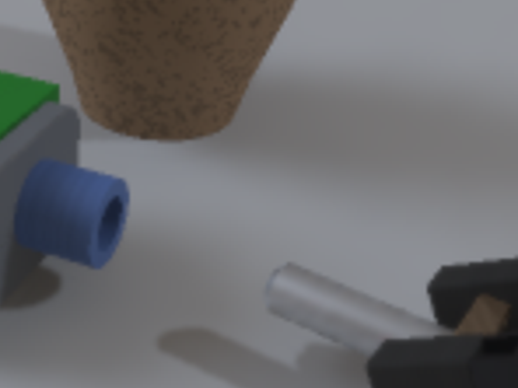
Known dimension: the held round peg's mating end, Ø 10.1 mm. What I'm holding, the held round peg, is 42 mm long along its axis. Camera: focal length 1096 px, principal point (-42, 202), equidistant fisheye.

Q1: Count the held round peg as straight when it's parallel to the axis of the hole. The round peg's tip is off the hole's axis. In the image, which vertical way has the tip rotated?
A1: Up
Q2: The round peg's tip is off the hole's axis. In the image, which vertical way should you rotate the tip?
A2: Down
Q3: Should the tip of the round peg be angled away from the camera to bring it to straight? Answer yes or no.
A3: no
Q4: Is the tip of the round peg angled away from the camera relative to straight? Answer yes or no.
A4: yes
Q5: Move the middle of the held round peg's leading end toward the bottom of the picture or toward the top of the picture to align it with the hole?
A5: up
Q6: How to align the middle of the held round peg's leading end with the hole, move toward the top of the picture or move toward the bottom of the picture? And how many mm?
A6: up, 2.2 mm
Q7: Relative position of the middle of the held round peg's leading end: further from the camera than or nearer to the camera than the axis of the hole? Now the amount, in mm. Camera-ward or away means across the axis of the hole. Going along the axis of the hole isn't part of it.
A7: further, 1.8 mm
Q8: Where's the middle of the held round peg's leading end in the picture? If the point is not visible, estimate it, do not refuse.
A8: (272, 284)
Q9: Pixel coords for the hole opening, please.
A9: (110, 224)
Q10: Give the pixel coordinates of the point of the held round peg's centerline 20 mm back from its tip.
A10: (369, 325)
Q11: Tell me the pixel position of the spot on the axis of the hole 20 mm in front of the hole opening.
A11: (207, 252)
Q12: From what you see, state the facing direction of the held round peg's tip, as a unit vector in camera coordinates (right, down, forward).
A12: [-0.74, -0.34, 0.58]
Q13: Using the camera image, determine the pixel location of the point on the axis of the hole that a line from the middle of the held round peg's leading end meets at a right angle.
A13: (274, 272)
